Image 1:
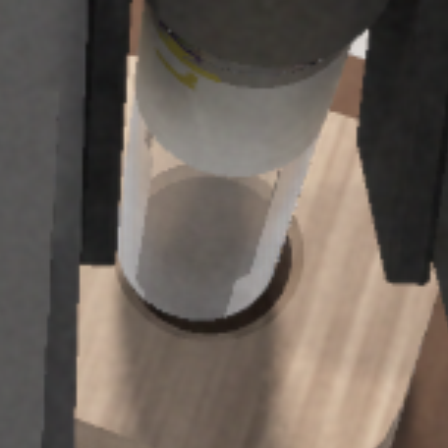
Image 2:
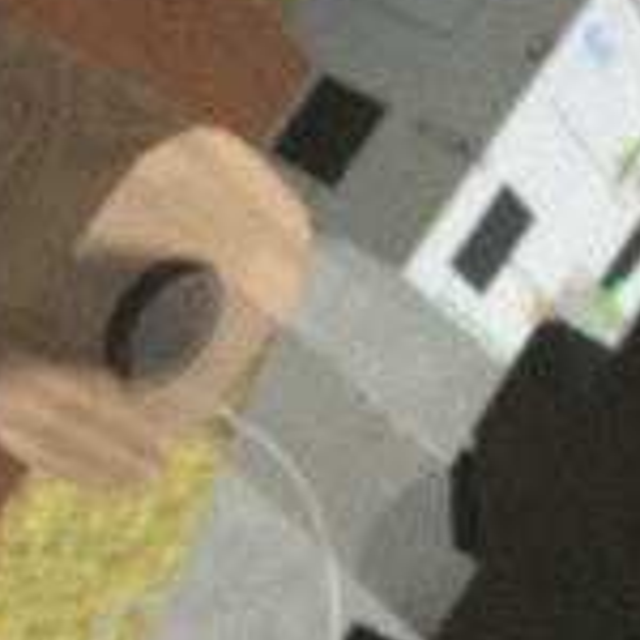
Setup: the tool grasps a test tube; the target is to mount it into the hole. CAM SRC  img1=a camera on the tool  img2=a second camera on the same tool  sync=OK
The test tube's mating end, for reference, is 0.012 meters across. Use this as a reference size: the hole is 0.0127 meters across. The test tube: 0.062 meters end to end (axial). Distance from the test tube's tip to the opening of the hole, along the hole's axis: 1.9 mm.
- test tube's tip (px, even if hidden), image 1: (196, 246)
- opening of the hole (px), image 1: (207, 250)
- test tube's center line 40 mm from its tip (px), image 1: (247, 18)
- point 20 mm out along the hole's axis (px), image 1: (206, 151)
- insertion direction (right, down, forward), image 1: [0.15, 0.46, 0.88]
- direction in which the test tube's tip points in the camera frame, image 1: [0.07, 0.45, 0.89]
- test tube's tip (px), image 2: (178, 326)
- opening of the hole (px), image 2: (164, 325)
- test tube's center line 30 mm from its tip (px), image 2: (409, 526)
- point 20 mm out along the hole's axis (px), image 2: (318, 434)
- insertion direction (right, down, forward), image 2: [-0.67, -0.55, 0.50]
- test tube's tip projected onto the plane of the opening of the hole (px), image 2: (164, 316)
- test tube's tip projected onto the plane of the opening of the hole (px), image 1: (196, 255)
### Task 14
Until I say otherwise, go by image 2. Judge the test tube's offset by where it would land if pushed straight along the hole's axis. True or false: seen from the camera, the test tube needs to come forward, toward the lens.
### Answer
False
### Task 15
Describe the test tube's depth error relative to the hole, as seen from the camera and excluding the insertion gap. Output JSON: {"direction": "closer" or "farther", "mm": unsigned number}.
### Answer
{"direction": "closer", "mm": 0.7}
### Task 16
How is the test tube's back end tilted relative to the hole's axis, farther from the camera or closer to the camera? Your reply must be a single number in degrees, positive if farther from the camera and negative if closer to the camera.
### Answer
1
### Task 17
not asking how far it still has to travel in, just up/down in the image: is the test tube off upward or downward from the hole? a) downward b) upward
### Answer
b
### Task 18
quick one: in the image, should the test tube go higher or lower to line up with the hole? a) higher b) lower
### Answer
b
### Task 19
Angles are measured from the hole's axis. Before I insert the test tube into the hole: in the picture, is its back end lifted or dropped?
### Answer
Dropped
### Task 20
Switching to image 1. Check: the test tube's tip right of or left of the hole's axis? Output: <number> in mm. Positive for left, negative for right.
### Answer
0.8
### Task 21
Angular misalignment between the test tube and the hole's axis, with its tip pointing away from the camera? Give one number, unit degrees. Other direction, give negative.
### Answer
0
